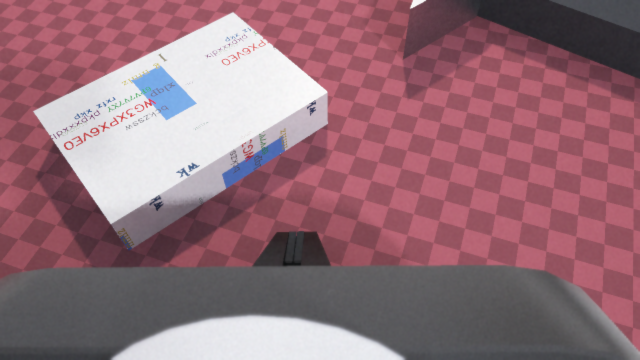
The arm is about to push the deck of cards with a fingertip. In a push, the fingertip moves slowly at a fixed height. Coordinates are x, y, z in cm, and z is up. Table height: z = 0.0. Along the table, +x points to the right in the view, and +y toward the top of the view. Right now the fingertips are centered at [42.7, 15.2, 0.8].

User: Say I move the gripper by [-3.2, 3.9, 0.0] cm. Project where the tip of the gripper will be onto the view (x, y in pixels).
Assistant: [213, 146]

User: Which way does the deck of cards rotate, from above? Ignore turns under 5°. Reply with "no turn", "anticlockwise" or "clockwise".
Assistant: no turn
